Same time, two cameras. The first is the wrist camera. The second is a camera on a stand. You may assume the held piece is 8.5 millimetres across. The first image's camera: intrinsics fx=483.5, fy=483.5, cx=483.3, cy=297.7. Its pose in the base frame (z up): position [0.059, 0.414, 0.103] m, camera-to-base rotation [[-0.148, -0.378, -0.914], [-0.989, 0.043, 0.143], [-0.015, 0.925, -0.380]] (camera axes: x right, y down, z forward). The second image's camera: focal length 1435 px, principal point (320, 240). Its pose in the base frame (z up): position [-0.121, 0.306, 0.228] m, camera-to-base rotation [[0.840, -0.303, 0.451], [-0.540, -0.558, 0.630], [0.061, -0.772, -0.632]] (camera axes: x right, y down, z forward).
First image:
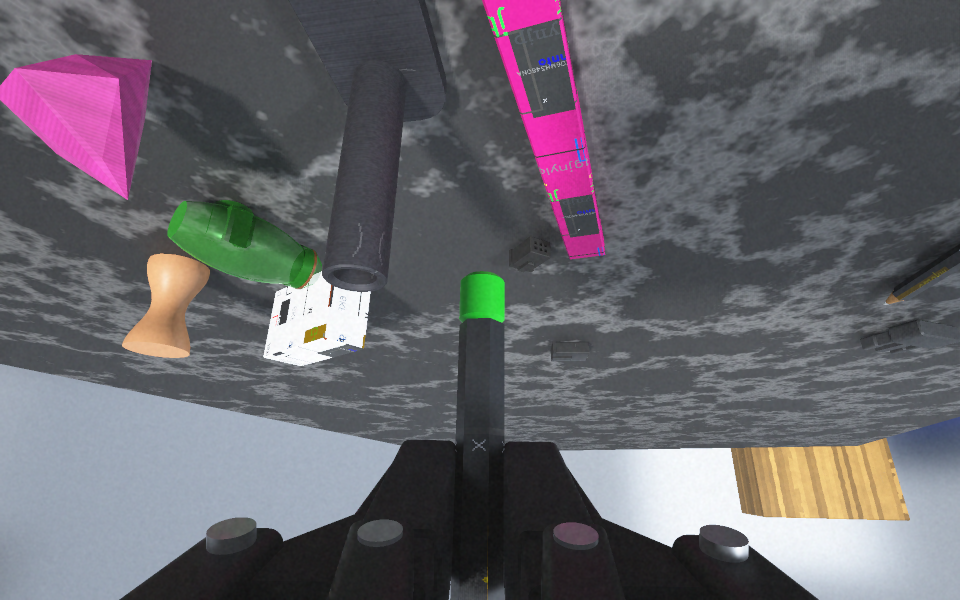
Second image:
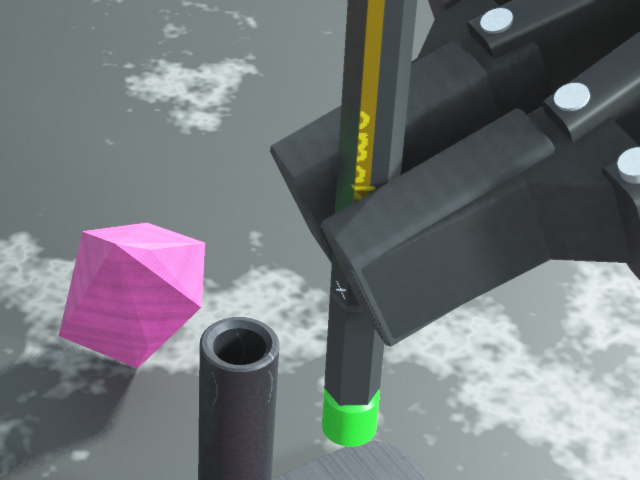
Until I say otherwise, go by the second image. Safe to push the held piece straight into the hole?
Not yet. Move the held piece 18.6 mm left and 20.9 mm to the far side. Then guide it straight in.
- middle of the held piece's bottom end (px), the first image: (482, 278)
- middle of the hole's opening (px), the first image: (354, 280)
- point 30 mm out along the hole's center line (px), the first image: (336, 426)
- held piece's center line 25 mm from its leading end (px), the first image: (480, 408)
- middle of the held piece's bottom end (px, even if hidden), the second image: (348, 430)
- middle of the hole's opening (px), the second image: (239, 342)
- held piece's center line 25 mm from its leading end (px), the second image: (358, 312)
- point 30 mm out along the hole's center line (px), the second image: (244, 201)
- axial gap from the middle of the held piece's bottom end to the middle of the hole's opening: 2.6 mm
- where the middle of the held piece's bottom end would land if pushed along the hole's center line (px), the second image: (347, 441)
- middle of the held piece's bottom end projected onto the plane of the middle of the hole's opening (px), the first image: (482, 266)

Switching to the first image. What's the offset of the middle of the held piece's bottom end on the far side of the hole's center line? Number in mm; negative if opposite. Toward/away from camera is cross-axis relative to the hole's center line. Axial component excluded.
-11.6

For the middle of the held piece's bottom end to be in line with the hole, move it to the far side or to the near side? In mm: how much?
far side, 11.6 mm
